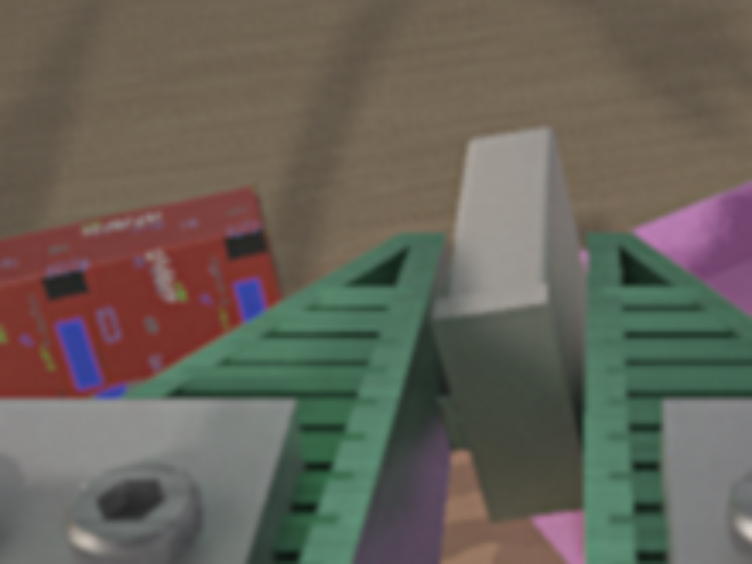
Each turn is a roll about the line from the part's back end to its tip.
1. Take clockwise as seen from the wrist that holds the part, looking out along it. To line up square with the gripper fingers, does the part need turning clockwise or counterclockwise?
clockwise
